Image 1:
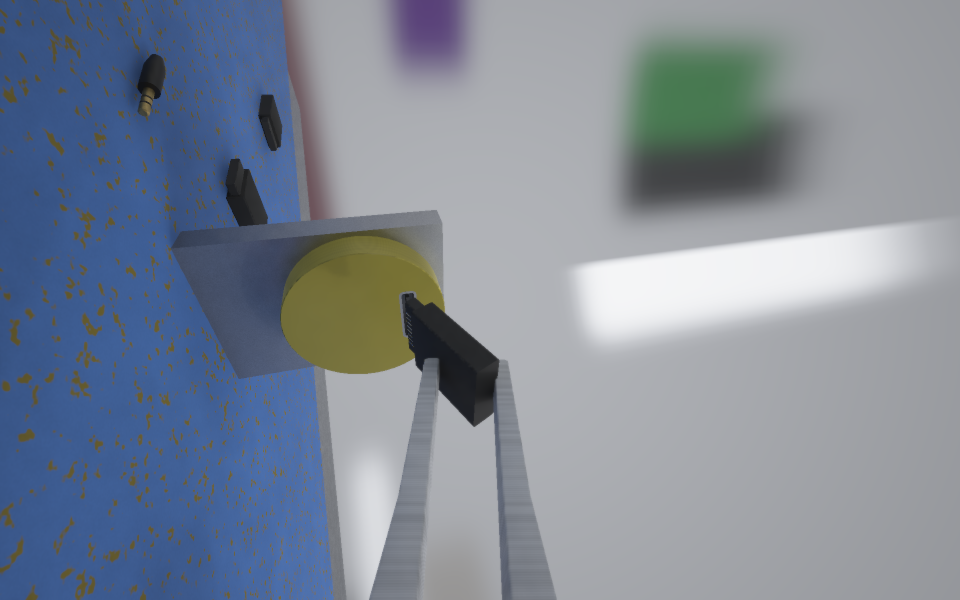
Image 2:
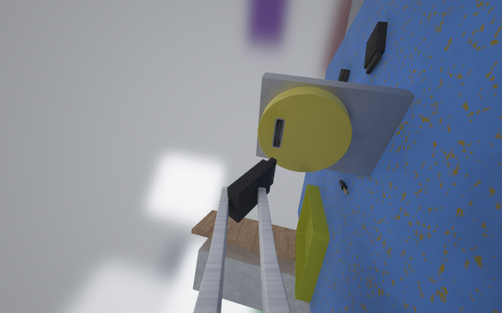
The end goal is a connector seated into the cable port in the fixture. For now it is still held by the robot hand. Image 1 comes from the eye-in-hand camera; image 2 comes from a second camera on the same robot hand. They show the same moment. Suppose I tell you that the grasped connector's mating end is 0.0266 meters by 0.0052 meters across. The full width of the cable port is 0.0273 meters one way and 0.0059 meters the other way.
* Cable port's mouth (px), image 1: [409, 315]
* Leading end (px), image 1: [412, 324]
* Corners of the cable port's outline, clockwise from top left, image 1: [401, 294], [413, 292], [416, 334], [405, 335]
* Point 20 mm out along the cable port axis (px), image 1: [415, 343]
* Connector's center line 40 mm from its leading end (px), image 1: [474, 384]
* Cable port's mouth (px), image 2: [278, 133]
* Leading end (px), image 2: [272, 170]
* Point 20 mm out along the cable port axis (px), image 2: [274, 147]
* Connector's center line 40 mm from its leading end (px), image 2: [239, 200]
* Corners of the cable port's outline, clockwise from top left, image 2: [276, 119], [284, 120], [279, 147], [273, 146]
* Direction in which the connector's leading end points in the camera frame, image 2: [0.63, -0.46, 0.63]
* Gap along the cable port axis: 27.0 mm
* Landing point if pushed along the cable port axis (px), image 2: [277, 151]
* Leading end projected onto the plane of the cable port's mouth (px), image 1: [403, 285]
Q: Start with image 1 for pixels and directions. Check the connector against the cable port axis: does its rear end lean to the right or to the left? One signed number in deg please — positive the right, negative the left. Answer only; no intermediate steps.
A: +25
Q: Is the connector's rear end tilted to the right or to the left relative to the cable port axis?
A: Right
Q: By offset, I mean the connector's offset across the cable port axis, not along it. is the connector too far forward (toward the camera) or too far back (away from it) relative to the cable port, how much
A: too far forward, 18.5 mm
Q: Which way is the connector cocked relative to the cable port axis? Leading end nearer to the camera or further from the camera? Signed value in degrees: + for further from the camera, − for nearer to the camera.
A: -3
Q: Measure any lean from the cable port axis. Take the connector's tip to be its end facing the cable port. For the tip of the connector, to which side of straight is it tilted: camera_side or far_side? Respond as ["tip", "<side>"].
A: ["tip", "camera_side"]
